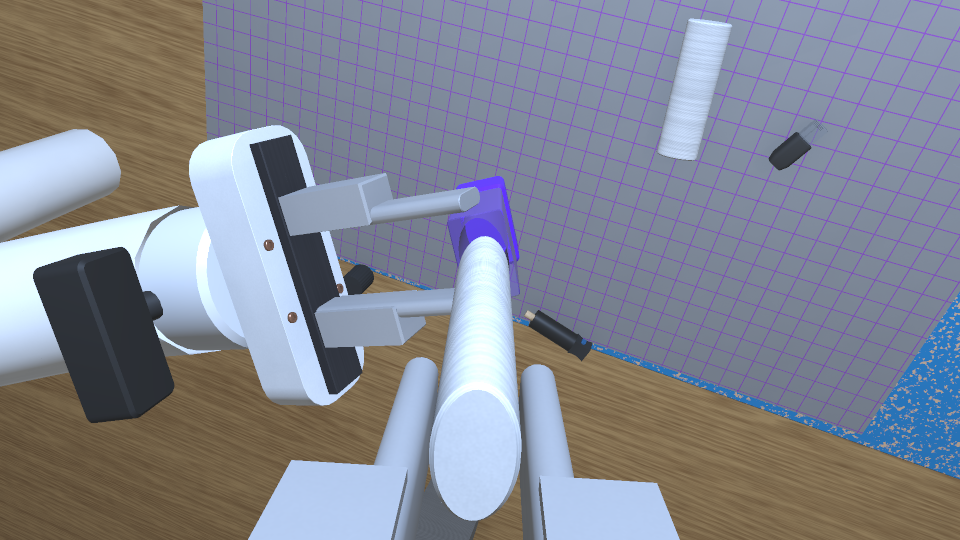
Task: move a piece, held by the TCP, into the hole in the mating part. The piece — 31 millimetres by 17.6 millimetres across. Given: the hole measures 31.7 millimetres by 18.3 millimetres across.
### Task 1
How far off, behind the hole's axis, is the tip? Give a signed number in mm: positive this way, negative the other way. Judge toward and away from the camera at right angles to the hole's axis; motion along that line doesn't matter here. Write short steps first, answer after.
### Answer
Tip at [483, 279], hole at [484, 258]
Gap along the axis ≈ 26.4 mm
Pushed straight in, it lands at [484, 259]
Its miss has a component of 0.4 px away from the viewer
Scale that way ≈ 2.56 px/mm
Offset = 0.4 / 2.56 = 0.2 mm
So: 0.2
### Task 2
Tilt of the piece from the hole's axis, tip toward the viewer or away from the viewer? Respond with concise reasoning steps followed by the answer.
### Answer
If it were straight, the piece would be seen about 17° from end-on
It's seen about 20° from end-on
Its rear end leans 20 - 17 = 3° away from the viewer, so its tip points toward the viewer
So: Toward
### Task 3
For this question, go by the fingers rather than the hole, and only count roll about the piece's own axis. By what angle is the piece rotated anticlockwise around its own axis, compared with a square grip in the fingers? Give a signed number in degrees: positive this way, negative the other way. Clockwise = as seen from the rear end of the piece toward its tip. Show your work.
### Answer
Across its tip, its midline runs from [460, 278] to [505, 280]
Square in the fingers, that would run from [460, 278] to [505, 280]
So it's rolled about 0°
So: 0
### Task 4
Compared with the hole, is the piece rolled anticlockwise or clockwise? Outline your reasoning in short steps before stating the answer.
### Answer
Across its tip, its midline runs from [460, 278] to [505, 280]
Matched to the hole, that would run from [460, 284] to [505, 275]
So it's rolled about 16° clockwise
So: Clockwise
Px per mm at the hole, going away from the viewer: 2.6
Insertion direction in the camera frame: [0.03, -0.28, 0.96]
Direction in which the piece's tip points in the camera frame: [0.02, -0.32, 0.95]
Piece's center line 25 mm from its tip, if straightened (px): [481, 304]
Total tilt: 2°
